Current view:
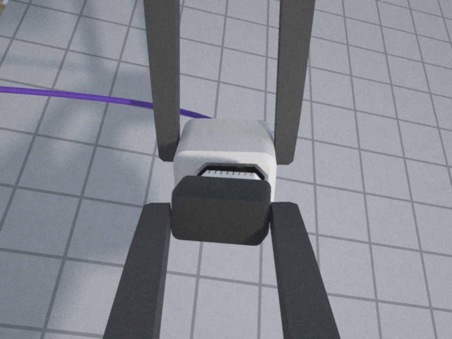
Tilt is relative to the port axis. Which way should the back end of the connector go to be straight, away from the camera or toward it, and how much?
Away from the camera, 15 degrees.
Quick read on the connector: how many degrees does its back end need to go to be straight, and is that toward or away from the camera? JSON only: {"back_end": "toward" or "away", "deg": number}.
{"back_end": "away", "deg": 15}
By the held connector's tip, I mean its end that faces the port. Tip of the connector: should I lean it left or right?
Left.
